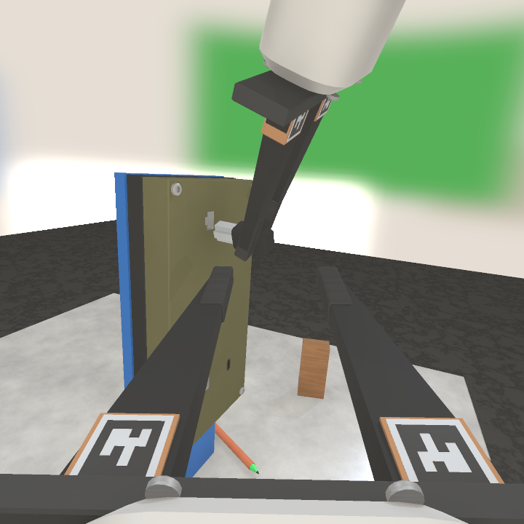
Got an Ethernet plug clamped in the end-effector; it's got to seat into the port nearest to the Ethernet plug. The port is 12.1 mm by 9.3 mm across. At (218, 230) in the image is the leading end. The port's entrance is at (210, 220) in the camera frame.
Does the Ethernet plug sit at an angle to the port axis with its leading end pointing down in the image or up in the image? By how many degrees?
up, 2 degrees

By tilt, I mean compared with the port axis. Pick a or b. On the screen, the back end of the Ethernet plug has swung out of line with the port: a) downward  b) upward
a

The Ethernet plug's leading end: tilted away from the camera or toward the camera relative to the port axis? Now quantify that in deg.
toward, 1 degree

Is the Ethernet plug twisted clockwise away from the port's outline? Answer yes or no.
No
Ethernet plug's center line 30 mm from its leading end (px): (258, 239)
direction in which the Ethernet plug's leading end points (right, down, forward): [-0.89, -0.22, 0.41]
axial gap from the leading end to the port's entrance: 6 mm
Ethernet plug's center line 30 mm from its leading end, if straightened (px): (258, 237)
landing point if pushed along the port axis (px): (210, 229)
